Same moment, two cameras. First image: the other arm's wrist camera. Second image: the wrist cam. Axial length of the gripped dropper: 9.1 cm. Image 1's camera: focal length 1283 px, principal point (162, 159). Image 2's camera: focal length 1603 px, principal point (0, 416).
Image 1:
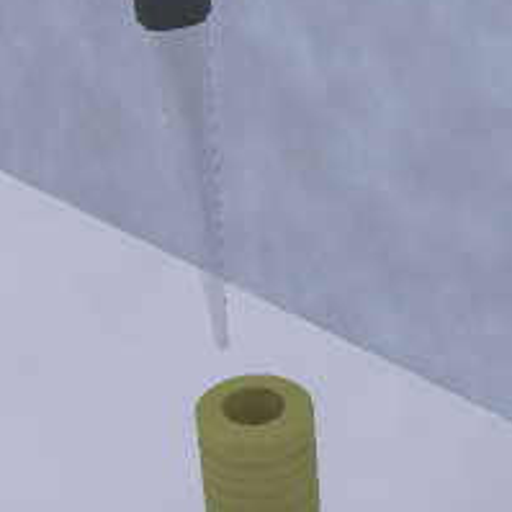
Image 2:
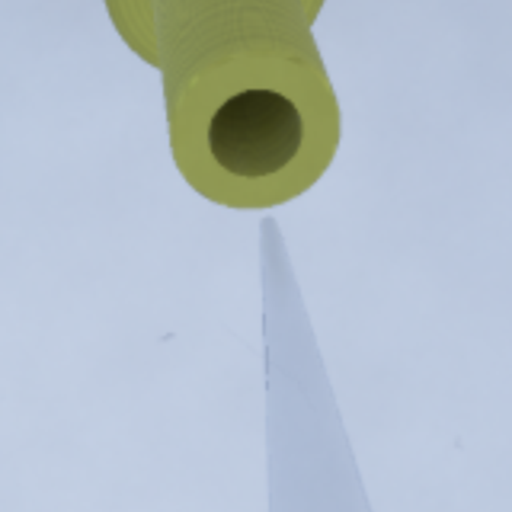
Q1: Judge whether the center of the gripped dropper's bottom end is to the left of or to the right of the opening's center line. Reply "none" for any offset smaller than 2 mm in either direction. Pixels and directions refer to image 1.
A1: Left
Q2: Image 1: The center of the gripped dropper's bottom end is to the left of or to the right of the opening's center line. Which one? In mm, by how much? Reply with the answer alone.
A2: 3 mm left
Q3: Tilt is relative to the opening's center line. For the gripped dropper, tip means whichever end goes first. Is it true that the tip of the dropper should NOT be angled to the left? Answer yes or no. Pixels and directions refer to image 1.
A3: no
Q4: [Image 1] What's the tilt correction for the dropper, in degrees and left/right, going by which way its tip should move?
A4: 3° left
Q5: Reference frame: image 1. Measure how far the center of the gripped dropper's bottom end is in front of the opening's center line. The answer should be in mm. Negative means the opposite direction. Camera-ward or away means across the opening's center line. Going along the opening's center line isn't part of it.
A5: -5
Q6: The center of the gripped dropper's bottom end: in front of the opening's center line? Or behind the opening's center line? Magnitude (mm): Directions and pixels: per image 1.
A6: 5 mm behind
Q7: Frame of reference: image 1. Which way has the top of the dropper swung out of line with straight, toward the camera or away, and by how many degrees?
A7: Away from the camera, 6°
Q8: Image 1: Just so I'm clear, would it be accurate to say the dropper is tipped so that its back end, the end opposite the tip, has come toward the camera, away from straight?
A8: No
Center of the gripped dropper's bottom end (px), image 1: (223, 346)
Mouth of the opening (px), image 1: (253, 405)
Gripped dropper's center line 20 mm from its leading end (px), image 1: (202, 205)
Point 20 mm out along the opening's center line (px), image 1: (241, 271)
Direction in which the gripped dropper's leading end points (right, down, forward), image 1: [0.15, 0.94, 0.31]
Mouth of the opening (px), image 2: (255, 133)
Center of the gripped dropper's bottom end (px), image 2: (268, 223)
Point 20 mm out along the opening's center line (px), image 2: (279, 231)
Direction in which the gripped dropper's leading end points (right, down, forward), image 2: [0.04, -0.63, 0.78]
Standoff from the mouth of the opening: 6 mm
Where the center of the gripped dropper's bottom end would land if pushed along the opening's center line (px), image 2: (261, 194)
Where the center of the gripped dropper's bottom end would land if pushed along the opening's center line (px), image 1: (226, 385)
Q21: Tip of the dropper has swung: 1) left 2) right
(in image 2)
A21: 2
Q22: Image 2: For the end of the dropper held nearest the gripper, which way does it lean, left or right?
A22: left
